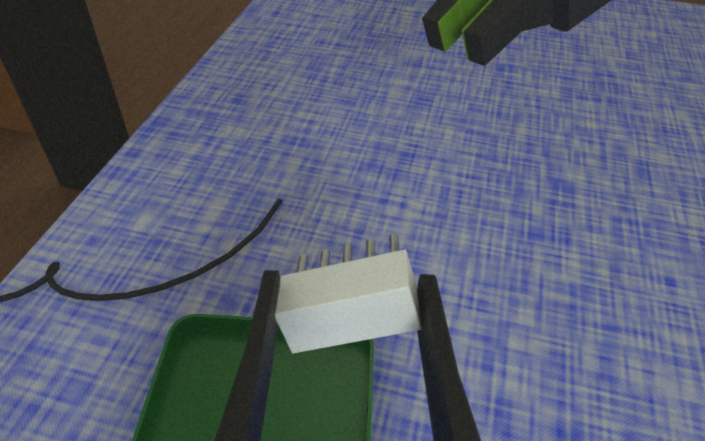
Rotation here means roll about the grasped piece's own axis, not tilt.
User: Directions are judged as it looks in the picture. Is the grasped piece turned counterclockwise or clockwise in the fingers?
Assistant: Counterclockwise
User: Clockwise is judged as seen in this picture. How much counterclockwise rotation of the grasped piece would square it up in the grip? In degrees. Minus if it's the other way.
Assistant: -18.2
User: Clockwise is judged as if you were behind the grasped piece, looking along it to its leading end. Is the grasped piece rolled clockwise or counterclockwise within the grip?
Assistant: Counterclockwise
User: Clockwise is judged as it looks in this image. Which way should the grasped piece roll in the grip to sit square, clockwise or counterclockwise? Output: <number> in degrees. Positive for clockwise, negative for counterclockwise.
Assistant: 18.2
